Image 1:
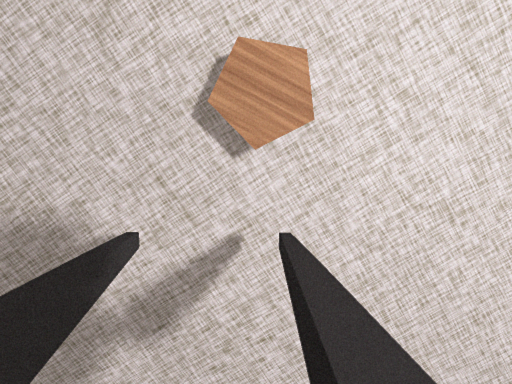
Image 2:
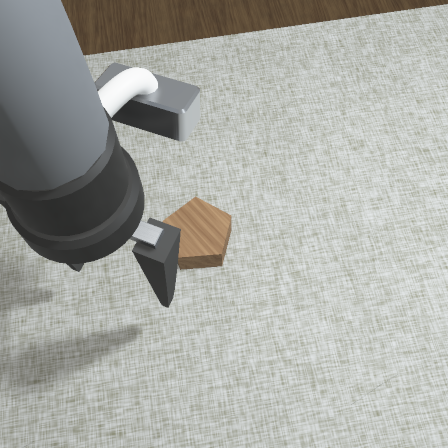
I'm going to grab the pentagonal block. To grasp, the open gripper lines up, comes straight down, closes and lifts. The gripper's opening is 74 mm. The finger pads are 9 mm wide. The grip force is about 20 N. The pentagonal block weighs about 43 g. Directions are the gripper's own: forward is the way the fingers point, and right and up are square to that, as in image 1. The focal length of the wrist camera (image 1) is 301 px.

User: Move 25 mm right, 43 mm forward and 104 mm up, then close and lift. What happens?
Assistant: It's held firmly, and lifts cleanly.

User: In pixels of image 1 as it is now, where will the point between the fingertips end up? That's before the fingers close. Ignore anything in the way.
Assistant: (256, 51)

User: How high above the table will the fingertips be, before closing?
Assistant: 10 mm
